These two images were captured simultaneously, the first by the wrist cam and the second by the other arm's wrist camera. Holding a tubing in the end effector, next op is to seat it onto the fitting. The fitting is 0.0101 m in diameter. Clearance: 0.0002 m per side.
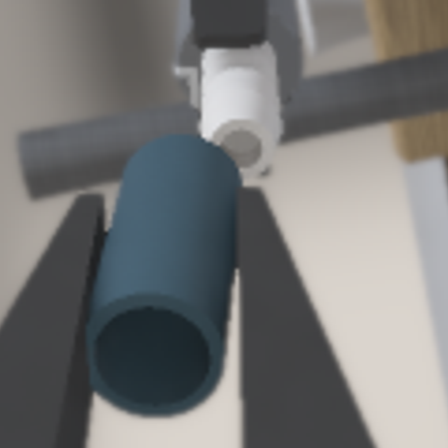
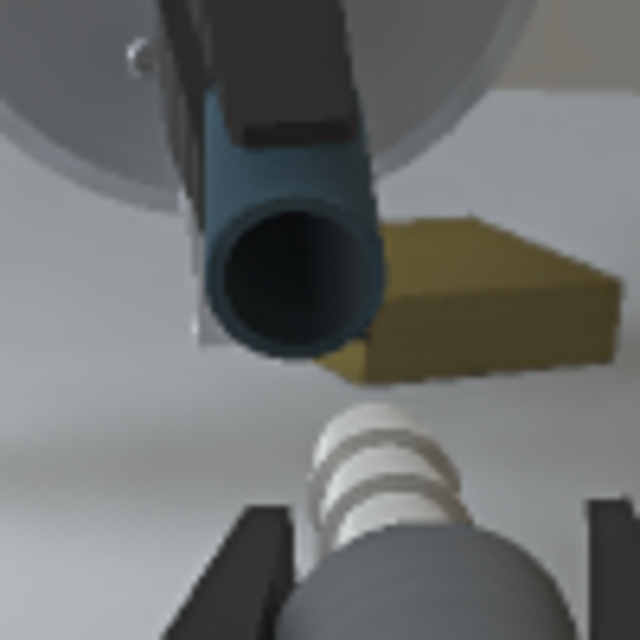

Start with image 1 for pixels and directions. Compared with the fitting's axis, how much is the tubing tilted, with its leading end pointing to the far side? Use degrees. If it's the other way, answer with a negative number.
-3

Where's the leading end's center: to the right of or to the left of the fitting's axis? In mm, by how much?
Left, 7 mm

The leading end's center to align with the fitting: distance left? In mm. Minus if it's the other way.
-7

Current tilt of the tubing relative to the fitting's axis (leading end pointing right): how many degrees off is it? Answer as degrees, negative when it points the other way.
3

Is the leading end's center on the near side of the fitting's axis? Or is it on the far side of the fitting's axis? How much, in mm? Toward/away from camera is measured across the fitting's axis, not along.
Near side, 3 mm

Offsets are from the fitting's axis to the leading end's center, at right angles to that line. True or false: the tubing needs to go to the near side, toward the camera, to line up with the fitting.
False
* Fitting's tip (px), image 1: [241, 149]
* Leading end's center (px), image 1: [182, 188]
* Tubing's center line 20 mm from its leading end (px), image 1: [166, 280]
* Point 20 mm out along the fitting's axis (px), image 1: [243, 219]
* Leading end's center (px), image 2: [296, 278]
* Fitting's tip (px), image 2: [374, 457]
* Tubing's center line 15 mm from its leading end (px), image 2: [290, 204]
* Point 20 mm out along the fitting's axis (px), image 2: [349, 353]
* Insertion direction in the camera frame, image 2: [0.15, 0.40, -0.90]
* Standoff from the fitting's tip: 19 mm
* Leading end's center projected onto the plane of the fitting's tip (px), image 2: [315, 373]
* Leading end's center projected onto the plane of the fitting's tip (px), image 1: [186, 123]

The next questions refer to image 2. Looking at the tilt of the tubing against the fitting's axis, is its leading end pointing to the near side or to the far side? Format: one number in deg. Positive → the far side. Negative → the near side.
3

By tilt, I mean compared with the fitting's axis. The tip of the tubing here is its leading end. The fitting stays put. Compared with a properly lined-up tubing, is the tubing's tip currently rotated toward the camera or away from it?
The tip is rotated 3° away from the camera.

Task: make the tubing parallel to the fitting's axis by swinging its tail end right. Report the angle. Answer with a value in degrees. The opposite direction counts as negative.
-3

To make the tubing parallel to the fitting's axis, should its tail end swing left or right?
Left
